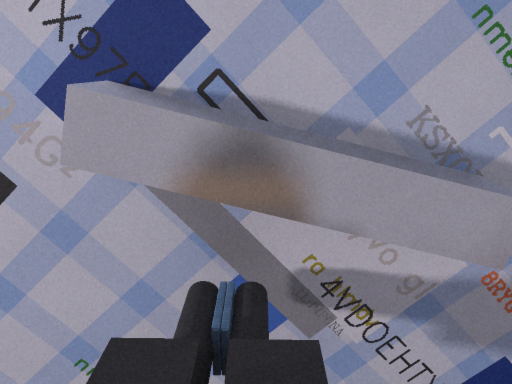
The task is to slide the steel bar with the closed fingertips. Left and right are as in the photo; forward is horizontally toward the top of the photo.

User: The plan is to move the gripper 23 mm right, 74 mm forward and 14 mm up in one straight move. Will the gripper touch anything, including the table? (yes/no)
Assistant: yes

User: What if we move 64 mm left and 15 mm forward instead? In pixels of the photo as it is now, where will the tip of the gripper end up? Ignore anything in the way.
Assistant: (24, 257)

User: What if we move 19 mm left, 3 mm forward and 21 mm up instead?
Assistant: (149, 336)
